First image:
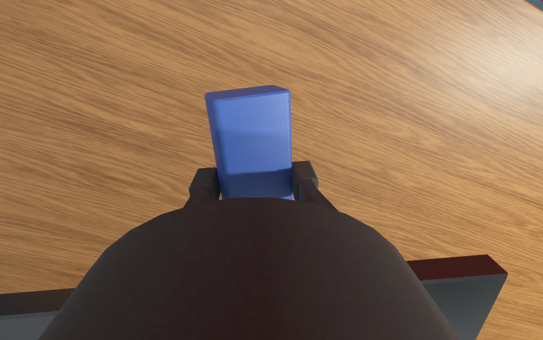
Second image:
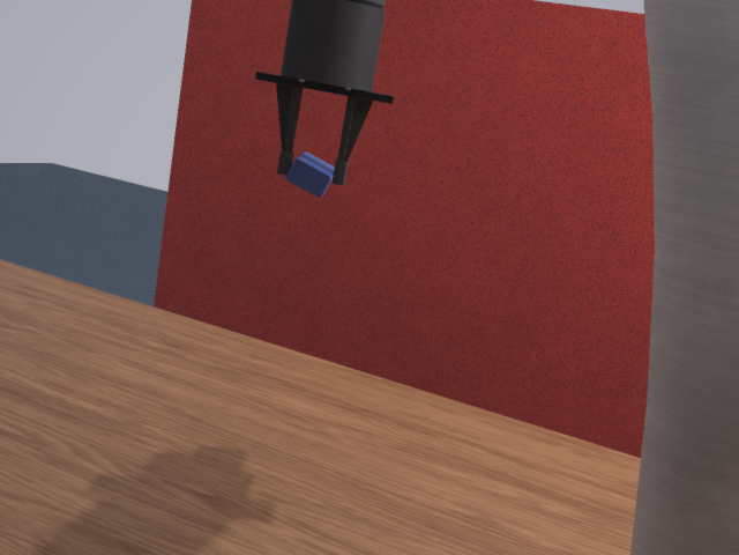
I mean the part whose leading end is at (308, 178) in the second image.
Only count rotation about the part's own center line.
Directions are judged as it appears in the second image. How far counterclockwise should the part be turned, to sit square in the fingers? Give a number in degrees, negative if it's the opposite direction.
19

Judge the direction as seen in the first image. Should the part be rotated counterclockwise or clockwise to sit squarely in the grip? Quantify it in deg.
Clockwise, 19°

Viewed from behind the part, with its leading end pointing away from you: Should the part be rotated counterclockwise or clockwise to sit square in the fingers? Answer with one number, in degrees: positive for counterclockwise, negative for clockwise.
-19
